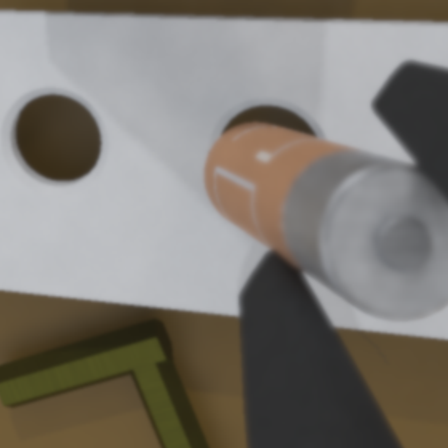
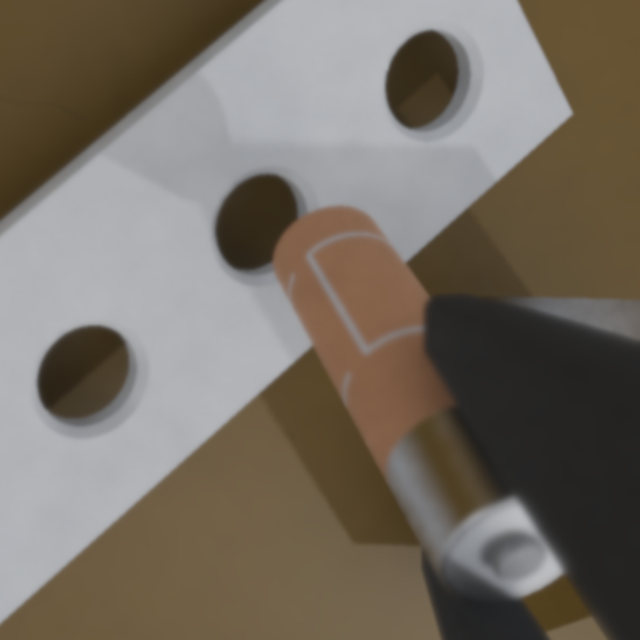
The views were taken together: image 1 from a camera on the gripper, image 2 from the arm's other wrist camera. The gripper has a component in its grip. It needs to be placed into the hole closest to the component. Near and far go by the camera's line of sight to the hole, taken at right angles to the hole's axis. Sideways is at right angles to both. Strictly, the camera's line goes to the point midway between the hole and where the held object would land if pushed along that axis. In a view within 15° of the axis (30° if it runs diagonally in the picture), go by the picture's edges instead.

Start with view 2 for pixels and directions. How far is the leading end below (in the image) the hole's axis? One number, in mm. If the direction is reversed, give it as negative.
0
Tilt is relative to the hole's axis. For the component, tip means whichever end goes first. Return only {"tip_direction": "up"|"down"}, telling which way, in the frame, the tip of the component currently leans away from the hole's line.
{"tip_direction": "up"}
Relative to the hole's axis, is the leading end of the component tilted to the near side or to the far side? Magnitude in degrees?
far side, 1°
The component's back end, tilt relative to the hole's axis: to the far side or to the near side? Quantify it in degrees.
near side, 1°
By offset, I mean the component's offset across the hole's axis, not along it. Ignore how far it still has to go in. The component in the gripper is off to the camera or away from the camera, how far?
Away from the camera, 1 mm.
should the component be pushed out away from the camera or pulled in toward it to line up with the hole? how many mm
pulled in toward the camera, 1 mm
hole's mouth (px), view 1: (268, 156)
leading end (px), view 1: (255, 175)
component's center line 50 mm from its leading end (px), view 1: (400, 242)
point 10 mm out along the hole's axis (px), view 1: (263, 173)
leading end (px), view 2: (326, 251)
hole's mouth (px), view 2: (266, 227)
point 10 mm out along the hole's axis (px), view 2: (305, 245)
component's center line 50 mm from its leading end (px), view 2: (515, 552)
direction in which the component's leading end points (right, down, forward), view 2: [-0.15, -0.52, 0.84]
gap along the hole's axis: 13 mm
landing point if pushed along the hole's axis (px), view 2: (272, 226)
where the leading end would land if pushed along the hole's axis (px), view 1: (263, 152)
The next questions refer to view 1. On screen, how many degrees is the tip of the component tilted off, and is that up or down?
9°, down
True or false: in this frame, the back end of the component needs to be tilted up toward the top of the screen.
False
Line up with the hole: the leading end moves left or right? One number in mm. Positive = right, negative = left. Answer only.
1
